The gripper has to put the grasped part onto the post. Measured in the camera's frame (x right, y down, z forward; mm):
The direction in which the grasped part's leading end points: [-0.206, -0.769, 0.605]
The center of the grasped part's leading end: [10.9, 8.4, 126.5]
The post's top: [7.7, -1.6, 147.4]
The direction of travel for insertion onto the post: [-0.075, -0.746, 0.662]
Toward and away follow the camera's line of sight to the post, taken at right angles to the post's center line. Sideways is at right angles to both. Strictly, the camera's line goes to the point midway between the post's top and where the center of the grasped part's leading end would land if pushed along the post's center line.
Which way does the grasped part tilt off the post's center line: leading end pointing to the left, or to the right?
left

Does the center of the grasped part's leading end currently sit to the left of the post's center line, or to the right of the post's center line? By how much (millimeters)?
right, 3 mm

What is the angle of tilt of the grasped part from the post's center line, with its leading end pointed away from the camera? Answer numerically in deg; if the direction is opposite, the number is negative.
-4

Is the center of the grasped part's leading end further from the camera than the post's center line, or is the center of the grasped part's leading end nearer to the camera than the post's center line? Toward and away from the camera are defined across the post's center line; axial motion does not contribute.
nearer
